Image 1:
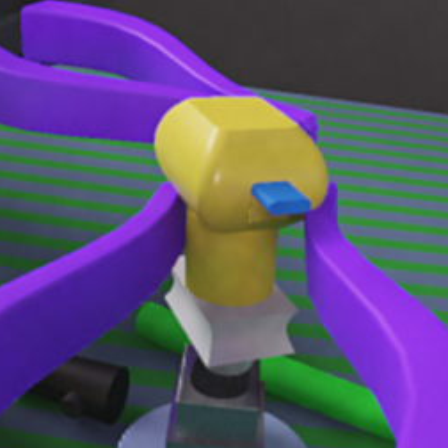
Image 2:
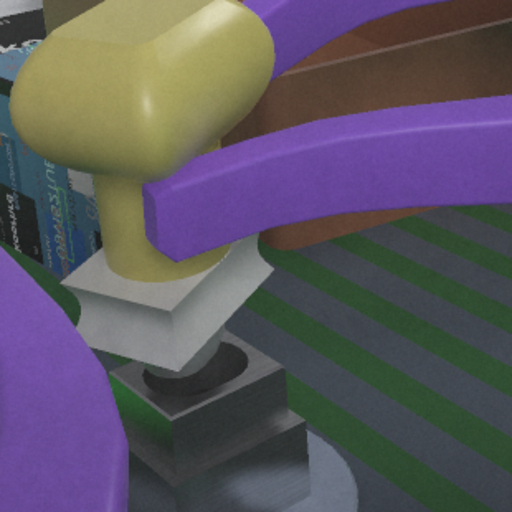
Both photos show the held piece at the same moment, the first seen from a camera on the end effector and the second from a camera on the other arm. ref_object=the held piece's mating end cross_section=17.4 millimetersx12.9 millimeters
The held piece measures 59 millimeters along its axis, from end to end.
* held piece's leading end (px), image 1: (224, 359)
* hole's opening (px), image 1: (220, 375)
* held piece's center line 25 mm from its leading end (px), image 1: (230, 263)
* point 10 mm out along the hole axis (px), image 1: (223, 339)
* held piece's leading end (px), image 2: (181, 353)
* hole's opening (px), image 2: (195, 367)
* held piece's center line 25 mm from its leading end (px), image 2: (164, 219)
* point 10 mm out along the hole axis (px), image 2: (190, 314)
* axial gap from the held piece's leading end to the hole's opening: 3.3 mm
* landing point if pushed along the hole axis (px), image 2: (183, 370)
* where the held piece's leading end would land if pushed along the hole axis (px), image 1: (223, 370)
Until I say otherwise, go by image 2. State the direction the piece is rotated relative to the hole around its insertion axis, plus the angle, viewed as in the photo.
counterclockwise, 23°
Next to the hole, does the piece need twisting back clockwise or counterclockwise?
clockwise
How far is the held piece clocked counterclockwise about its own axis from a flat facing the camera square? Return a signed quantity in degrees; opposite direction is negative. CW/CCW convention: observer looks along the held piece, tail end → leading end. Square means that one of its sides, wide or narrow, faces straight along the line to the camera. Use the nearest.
-35
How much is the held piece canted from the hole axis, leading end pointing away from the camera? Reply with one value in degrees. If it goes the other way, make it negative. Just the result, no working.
3
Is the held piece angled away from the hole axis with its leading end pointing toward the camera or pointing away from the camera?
away
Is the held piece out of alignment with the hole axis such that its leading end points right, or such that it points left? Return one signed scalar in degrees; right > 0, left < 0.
1
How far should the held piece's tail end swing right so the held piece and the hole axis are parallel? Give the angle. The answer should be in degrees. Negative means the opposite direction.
1
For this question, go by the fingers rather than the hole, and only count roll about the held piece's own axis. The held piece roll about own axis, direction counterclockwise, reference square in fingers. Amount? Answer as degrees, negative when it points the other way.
30
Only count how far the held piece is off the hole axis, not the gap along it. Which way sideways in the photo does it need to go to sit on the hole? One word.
right
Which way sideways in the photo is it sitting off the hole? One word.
left
